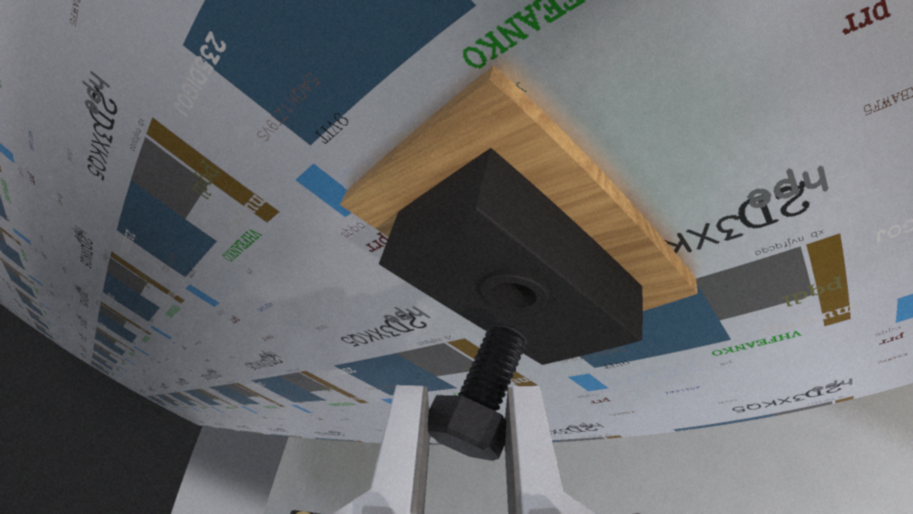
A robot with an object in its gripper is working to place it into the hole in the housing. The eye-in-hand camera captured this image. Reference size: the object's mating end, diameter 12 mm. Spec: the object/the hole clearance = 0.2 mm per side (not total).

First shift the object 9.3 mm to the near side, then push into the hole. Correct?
Not yet. Swing the object's rear end 11 deg right, pivoting on its tip. Then make that move, and slide it straight in.

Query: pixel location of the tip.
x=507, y=334

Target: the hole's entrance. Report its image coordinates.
x=514, y=295

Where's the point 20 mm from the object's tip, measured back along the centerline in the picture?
x=480, y=397

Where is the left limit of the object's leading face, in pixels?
x=488, y=327

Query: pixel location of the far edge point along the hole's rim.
x=512, y=307

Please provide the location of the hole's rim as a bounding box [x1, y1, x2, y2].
[491, 282, 536, 307]

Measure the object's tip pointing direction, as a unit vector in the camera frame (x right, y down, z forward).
[0.40, -0.75, 0.53]

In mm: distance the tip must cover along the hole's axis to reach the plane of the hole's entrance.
7.2 mm

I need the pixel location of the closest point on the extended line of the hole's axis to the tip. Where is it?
x=510, y=318

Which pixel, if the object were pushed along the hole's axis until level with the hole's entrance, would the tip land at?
x=511, y=312

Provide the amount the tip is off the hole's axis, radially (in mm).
9.3
